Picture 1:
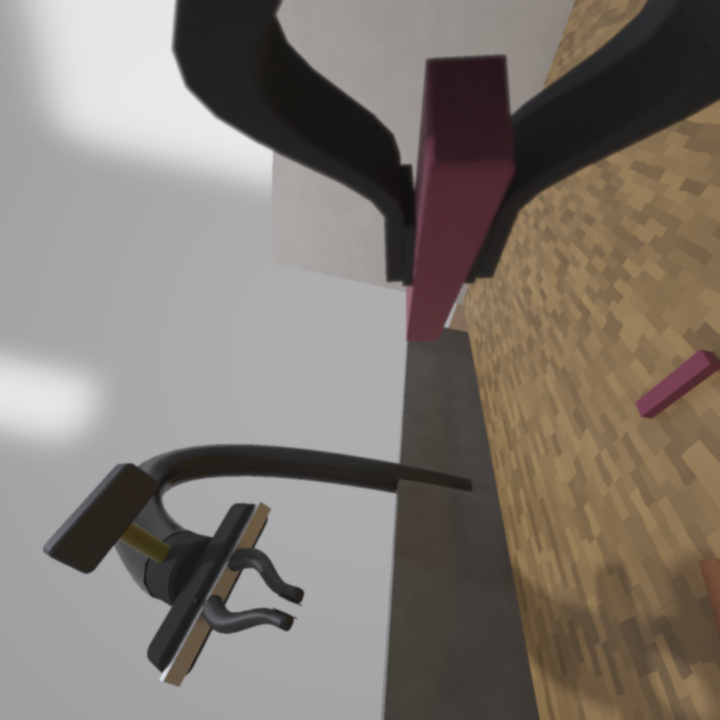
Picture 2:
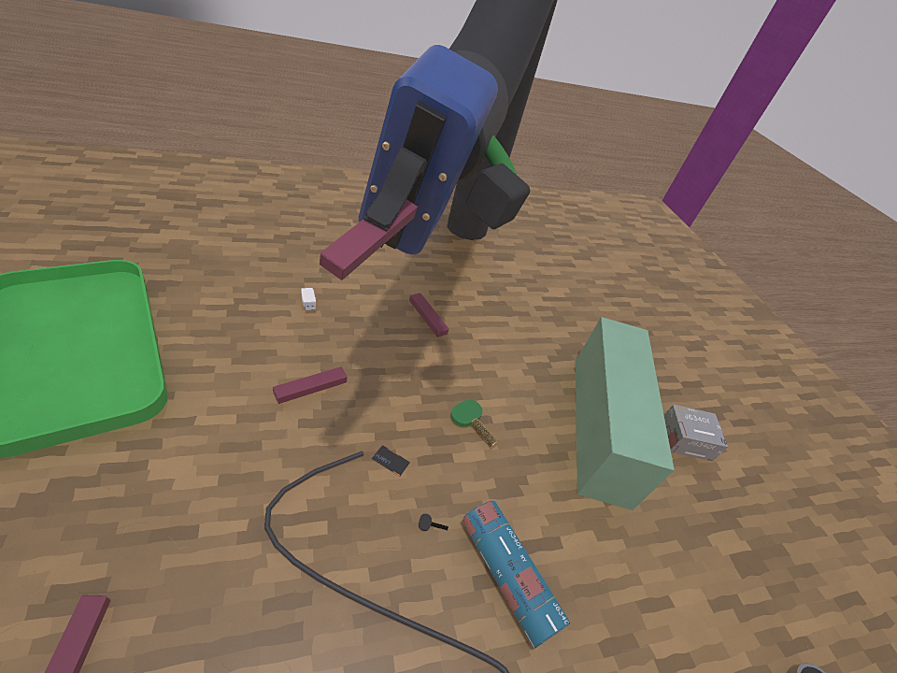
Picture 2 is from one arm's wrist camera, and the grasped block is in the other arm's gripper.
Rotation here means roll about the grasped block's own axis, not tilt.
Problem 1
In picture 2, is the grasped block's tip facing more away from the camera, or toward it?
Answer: Toward

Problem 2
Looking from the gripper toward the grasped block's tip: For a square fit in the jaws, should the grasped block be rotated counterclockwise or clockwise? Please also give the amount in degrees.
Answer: 2° counterclockwise

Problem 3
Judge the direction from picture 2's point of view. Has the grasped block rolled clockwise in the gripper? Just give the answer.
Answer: No
